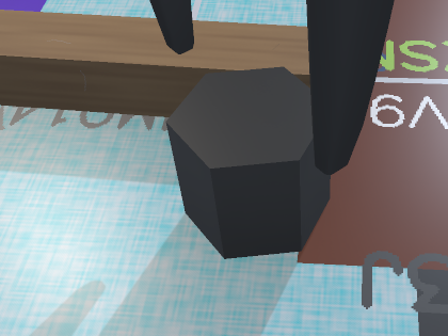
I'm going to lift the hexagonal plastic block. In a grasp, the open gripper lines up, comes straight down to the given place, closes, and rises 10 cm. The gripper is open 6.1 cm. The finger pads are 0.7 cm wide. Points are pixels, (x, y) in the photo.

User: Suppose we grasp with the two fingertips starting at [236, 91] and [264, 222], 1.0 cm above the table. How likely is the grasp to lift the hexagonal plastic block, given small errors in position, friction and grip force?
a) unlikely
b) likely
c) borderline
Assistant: a
